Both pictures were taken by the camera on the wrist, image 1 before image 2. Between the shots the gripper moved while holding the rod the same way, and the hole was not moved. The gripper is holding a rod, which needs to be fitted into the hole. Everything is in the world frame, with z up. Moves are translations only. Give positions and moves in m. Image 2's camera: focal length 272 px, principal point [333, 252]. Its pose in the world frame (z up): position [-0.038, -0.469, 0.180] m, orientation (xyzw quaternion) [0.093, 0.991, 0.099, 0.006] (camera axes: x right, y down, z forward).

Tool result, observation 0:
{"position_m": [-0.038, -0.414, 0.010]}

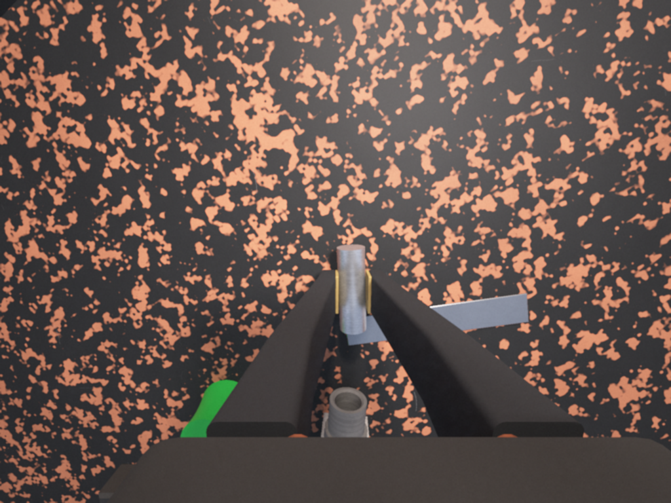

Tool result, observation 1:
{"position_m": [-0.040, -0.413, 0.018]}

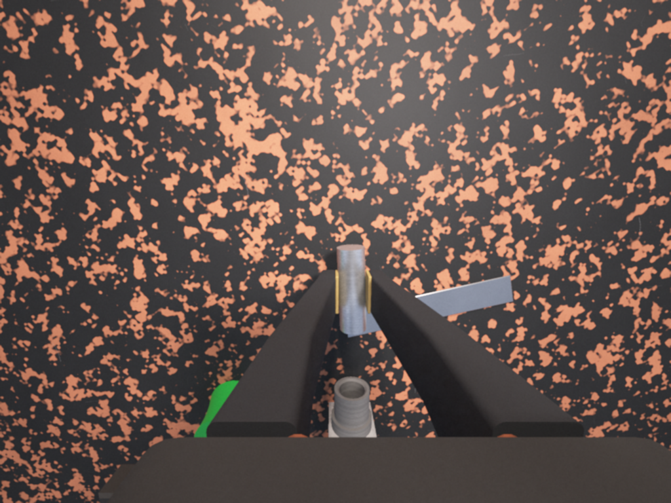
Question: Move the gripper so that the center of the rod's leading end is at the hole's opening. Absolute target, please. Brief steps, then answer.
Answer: Now at [-0.040, -0.413, 0.018]
Move by [0.008, 0.043, -0.001]
x: -0.040 + 0.008 = -0.032
y: -0.413 + 0.043 = -0.370
z: 0.018 - 0.001 = 0.017
So: [-0.032, -0.370, 0.017]
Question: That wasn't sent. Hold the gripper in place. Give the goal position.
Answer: [-0.040, -0.413, 0.018]
